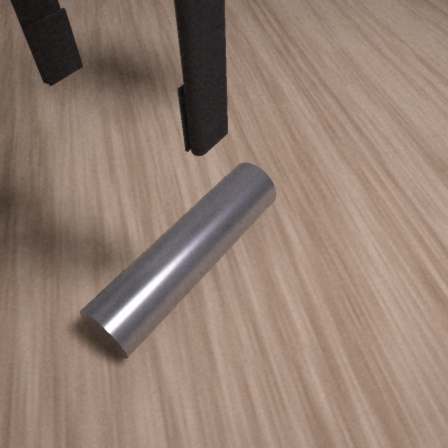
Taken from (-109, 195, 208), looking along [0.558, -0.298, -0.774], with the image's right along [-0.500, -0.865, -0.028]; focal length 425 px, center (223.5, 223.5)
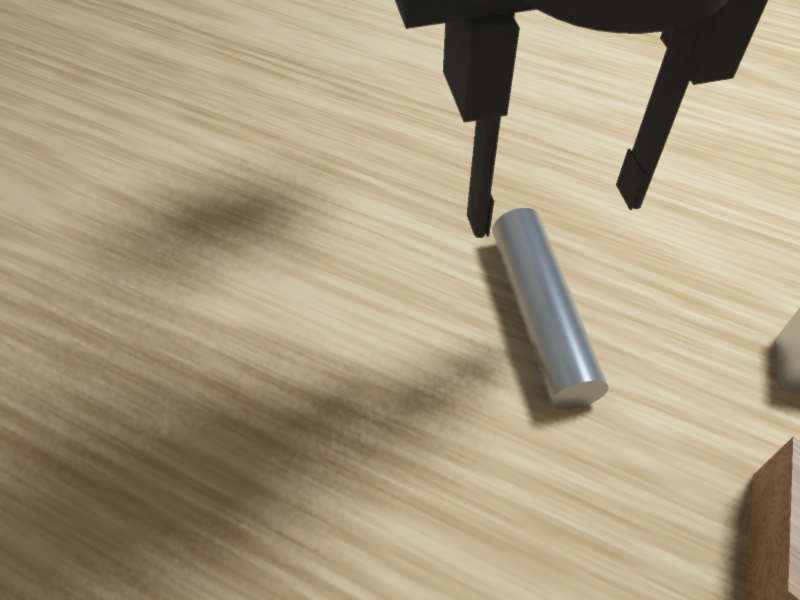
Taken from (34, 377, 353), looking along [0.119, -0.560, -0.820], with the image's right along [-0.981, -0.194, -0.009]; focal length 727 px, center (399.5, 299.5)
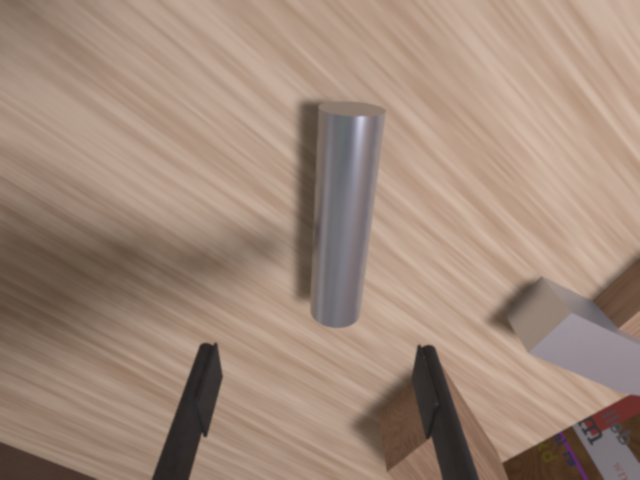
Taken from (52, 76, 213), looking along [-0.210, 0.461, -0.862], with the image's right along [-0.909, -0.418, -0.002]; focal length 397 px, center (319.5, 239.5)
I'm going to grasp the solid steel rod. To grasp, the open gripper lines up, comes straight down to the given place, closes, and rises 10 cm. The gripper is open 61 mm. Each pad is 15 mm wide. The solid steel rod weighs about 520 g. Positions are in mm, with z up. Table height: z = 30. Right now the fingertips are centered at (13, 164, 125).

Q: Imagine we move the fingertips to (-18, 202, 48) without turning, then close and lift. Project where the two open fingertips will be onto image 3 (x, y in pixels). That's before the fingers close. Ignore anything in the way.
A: (284, 314) and (397, 315)

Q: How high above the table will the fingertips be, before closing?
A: 18 mm

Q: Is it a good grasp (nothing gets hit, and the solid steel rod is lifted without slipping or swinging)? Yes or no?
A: No
